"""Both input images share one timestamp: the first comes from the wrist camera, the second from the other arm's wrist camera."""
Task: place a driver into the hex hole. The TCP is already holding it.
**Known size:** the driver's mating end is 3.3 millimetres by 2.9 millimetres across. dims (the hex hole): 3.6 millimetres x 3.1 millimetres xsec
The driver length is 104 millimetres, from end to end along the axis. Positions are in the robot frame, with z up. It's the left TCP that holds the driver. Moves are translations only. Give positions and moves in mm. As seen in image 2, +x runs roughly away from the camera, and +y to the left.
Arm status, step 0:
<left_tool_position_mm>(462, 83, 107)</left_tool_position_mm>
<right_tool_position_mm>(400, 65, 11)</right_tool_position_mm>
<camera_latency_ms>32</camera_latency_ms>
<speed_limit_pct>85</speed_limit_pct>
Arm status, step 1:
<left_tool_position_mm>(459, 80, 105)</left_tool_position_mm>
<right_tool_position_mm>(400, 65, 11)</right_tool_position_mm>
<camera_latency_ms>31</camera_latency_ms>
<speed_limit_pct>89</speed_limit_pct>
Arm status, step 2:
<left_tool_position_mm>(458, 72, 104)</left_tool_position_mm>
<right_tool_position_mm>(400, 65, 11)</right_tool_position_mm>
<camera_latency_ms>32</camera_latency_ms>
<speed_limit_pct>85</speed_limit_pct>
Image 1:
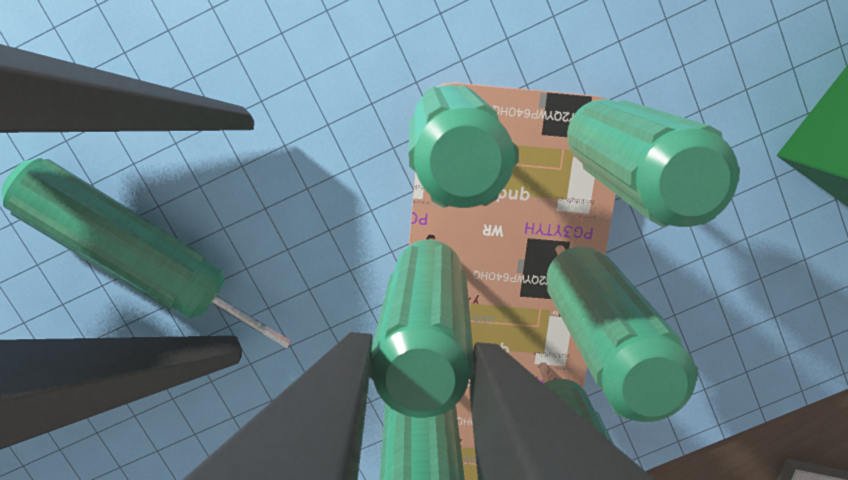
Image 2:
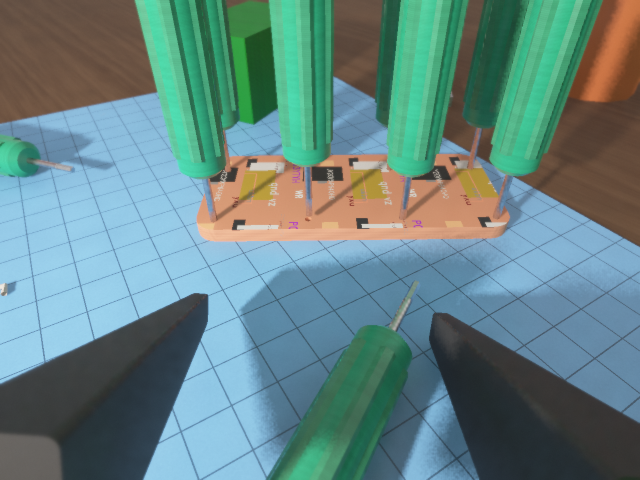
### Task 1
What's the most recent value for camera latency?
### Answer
32 ms
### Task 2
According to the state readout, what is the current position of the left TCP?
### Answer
(458, 72, 104)
